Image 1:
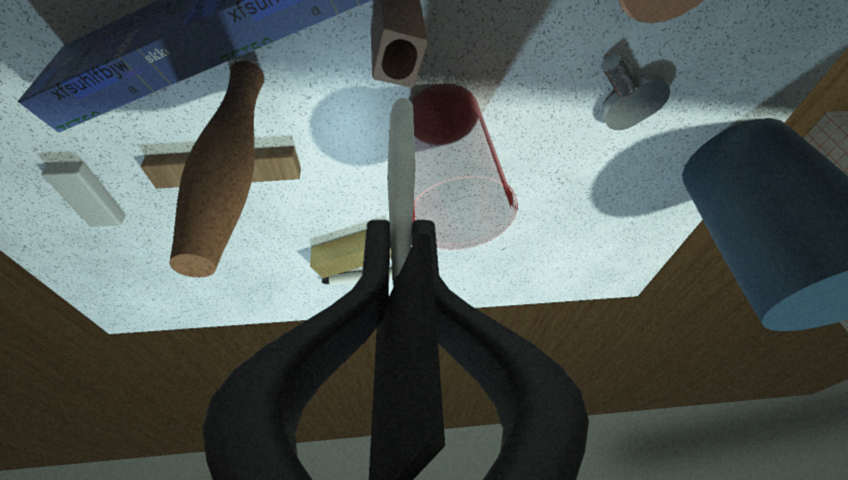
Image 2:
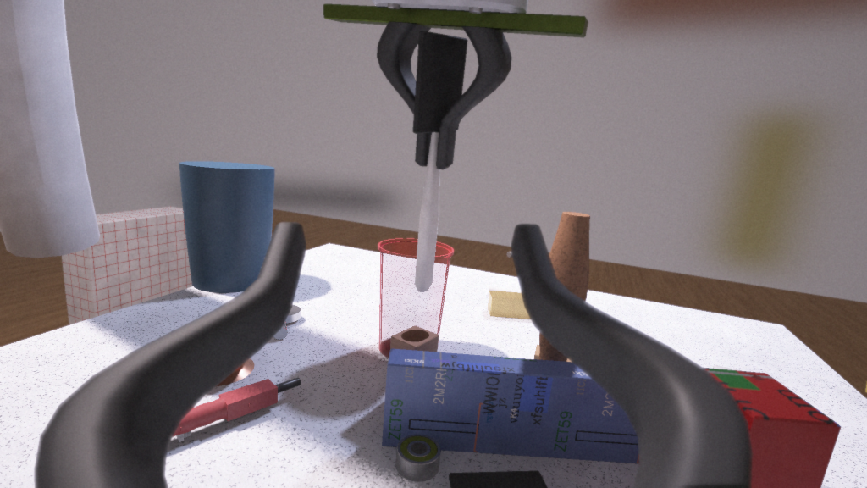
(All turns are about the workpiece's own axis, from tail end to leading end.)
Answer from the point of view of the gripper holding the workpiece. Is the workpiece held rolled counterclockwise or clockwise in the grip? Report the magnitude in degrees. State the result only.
clockwise, 17°
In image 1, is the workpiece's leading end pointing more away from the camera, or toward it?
away
